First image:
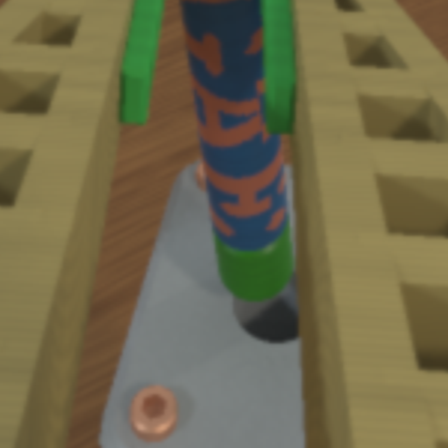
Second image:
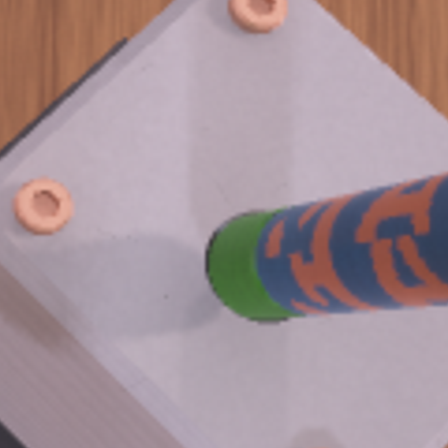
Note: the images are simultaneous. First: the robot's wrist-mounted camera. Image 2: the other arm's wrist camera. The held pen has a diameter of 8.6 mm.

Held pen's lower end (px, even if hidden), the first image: (256, 268)
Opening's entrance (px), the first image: (275, 302)

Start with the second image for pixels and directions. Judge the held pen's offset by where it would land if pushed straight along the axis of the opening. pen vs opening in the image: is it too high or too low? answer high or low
low

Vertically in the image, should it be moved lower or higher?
Higher
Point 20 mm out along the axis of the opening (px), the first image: (276, 148)

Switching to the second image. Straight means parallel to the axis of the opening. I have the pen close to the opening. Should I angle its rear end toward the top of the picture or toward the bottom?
Top

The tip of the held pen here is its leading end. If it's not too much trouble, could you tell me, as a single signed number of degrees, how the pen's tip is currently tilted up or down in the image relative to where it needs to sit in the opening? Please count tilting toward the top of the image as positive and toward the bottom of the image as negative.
+10°

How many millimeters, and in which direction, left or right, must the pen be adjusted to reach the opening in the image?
2 mm, right

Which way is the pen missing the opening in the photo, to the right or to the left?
It's missing it to the left.
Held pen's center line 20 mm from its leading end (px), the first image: (240, 140)
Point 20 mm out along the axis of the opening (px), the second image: (368, 198)
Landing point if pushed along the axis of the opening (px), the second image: (238, 277)

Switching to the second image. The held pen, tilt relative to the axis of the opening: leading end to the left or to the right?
Left
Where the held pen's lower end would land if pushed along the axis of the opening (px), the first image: (256, 293)
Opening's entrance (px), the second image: (262, 266)
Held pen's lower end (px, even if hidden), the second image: (253, 268)
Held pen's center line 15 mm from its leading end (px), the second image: (350, 253)
